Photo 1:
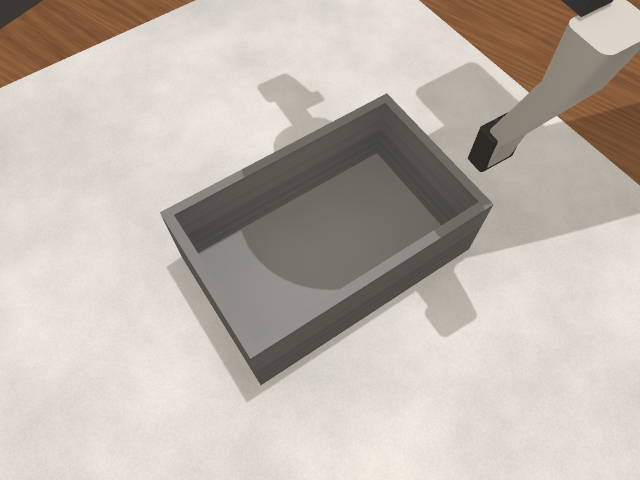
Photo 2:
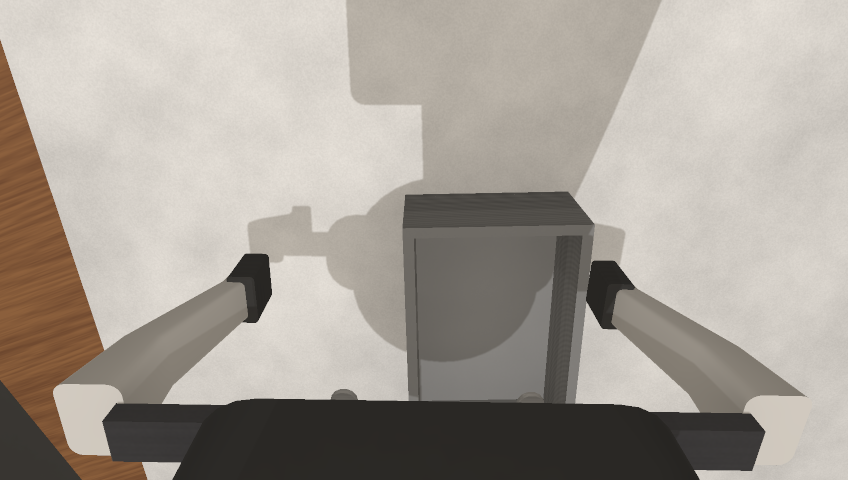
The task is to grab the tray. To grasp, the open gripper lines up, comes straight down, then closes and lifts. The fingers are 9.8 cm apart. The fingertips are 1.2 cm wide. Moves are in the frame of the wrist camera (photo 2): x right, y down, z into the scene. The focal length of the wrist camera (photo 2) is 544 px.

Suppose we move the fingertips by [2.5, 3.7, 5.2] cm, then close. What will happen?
It's held firmly, and lifts cleanly.

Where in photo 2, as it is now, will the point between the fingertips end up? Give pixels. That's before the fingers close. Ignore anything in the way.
[490, 359]
